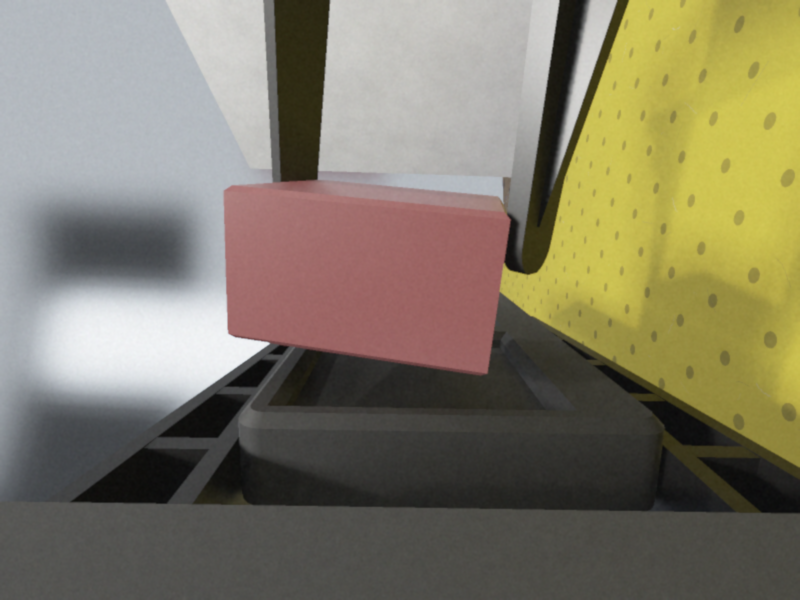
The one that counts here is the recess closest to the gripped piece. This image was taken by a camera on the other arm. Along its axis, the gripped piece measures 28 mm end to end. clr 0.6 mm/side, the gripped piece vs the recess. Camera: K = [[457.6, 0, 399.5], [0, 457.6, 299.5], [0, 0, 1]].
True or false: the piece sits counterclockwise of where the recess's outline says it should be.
False.
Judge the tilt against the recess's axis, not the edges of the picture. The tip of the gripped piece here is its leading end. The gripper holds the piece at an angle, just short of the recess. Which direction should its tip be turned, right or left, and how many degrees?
Right, 3.7 degrees
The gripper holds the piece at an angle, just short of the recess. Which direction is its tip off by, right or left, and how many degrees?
Left, 3.7 degrees
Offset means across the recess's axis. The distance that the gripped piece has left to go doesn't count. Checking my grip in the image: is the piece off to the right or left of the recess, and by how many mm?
Left, 8.3 mm
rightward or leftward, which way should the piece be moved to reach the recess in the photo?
rightward
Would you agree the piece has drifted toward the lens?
No
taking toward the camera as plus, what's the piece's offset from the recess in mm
-2.0 mm
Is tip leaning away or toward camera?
away
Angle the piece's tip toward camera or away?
toward
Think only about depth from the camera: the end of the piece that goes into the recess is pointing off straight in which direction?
Away from the camera
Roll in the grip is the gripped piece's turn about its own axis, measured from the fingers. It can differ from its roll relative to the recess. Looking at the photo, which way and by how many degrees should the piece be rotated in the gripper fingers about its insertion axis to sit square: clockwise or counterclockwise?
clockwise, 31.2°
